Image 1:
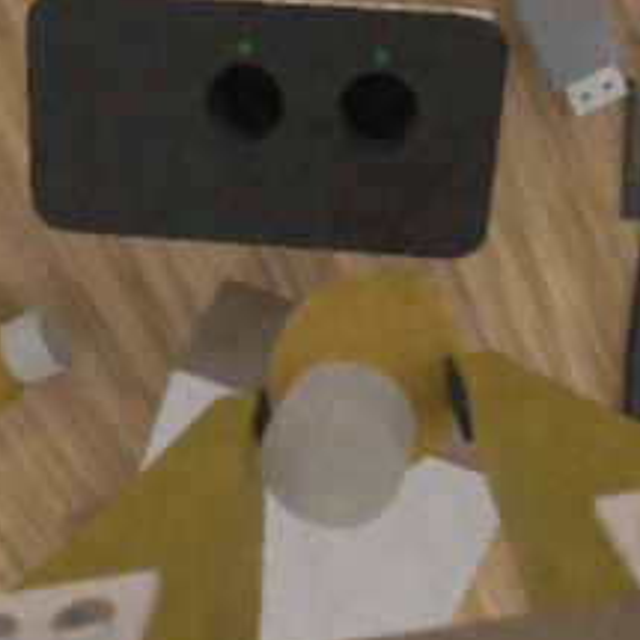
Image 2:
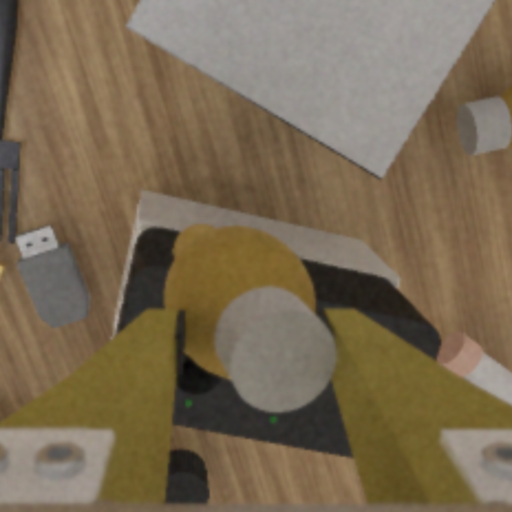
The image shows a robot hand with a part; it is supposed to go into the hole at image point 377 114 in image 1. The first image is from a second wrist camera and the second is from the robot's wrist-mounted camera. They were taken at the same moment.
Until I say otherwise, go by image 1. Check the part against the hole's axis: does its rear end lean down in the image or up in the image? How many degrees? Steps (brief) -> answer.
Leading end at [402, 296]
50 mm back along its center line: [360, 394]
If it were straight, that would be at [408, 389]
The difference has a component of 6.9 px down in the image
At about 6.34 px/mm, that's 6.9 / 6.34 = 1.1 mm
Its rear end leans asin(1.1 / 50) = 1° that way, so its leading end points up in the image
So: Down, 1°
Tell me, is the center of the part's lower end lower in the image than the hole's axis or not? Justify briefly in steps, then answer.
Leading end at [402, 296], hole at [377, 114]
Gap along the axis ≈ 1.8 mm
Pushed straight in, it lands at [402, 293]
Its miss has a component of 179.0 px down in the image
Scale that way ≈ 5.25 px/mm
Offset = 179.0 / 5.25 = 34.1 mm
So: Yes
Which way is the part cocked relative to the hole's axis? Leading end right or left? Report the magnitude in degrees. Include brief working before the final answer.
Leading end at [402, 296]
50 mm back along its center line: [360, 394]
If it were straight, that would be at [408, 389]
The difference has a component of 48.0 px left
At about 6.85 px/mm, that's 48.0 / 6.85 = 7.0 mm
Its rear end leans asin(7.0 / 50) = 8° that way, so its leading end points right
So: Right, 8°
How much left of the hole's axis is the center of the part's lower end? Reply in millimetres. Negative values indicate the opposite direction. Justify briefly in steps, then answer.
Leading end at [402, 296], hole at [377, 114]
Gap along the axis ≈ 1.8 mm
Pushed straight in, it lands at [402, 293]
Its miss has a component of 29.3 px right
Scale that way ≈ 5.33 px/mm
Offset = 29.3 / 5.33 = 5.5 mm
So: -5.5
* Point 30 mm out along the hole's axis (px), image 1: [376, 134]
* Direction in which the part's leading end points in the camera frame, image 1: [0.21, -0.34, 0.92]
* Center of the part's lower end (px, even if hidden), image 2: [199, 249]
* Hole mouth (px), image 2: [196, 369]
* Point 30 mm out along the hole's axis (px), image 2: [203, 421]
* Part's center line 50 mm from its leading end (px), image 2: [248, 315]
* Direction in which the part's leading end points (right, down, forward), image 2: [-0.21, -0.31, 0.93]
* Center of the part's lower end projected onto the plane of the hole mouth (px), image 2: [199, 247]
